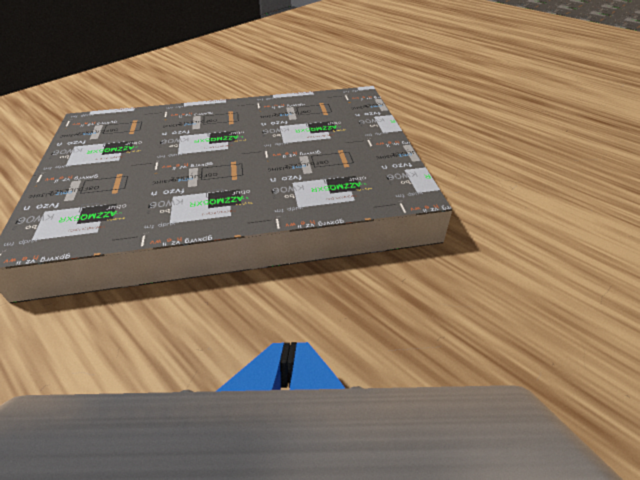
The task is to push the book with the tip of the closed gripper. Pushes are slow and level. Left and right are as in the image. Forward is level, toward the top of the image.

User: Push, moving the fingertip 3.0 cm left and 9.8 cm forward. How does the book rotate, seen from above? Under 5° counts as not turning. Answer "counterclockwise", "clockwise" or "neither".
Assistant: neither
